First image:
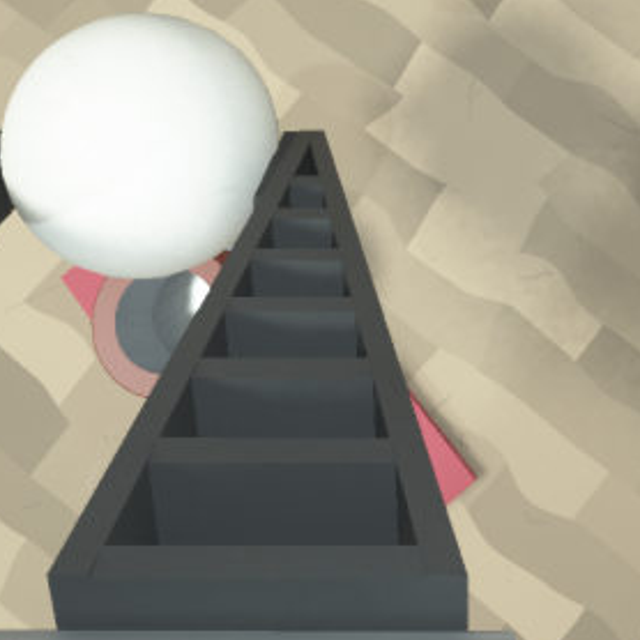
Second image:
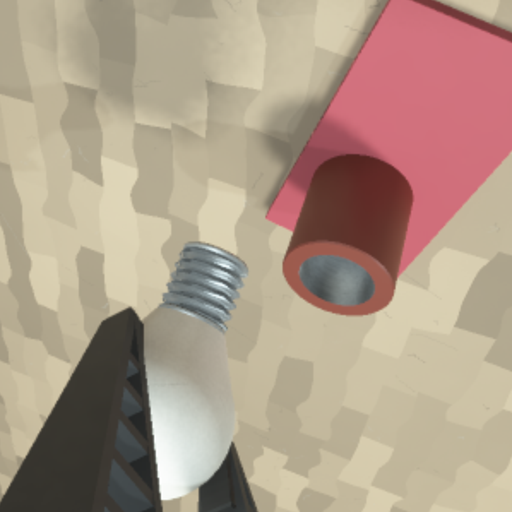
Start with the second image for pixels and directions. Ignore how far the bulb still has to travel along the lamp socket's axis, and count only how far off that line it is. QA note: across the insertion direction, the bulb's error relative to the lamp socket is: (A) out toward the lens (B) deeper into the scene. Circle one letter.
A
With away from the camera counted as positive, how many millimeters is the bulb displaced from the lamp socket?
-5.9 mm
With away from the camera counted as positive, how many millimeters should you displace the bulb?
5.9 mm
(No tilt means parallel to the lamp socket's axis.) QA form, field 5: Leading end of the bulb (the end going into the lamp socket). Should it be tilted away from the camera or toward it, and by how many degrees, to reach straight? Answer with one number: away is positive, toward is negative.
20°
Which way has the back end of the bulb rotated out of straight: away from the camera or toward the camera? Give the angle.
Away from the camera, 20°
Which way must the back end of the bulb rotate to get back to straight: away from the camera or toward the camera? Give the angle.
Toward the camera, 20°
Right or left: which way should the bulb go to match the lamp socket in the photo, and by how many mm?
Right, 28.2 mm
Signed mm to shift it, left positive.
-28.2 mm
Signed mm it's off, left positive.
28.2 mm
